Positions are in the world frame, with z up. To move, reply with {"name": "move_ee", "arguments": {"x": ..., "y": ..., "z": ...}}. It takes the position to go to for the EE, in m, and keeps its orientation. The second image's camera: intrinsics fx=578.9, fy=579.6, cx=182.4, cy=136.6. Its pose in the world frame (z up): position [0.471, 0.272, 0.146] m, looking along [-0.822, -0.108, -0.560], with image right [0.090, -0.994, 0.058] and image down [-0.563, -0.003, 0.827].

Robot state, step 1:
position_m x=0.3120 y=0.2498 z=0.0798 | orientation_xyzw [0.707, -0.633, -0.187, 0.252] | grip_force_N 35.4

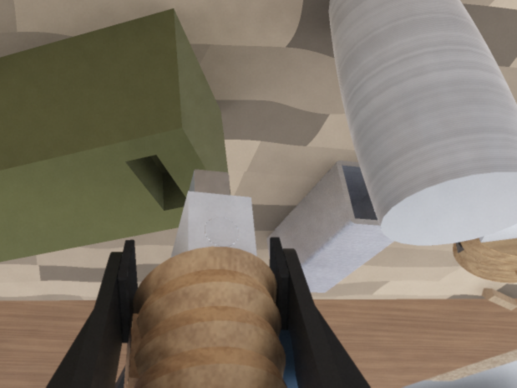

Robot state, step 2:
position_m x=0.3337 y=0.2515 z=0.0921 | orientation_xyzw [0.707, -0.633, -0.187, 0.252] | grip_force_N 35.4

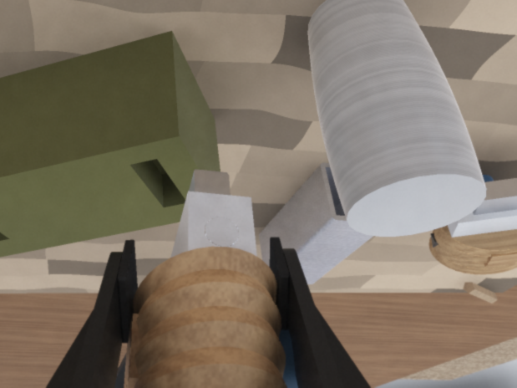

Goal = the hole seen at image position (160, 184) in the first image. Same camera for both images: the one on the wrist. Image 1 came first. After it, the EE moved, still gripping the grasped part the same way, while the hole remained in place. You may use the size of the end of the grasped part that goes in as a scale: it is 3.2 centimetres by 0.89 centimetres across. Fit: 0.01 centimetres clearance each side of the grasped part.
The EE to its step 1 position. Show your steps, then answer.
Now at x=0.3337 y=0.2515 z=0.0921
Move by x=-0.0217 y=-0.0017 z=-0.0123
x: 0.3337 - 0.0217 = 0.3120
y: 0.2515 - 0.0017 = 0.2498
z: 0.0921 - 0.0123 = 0.0798
Answer: {"name": "move_ee", "arguments": {"x": 0.3120, "y": 0.2498, "z": 0.0798}}
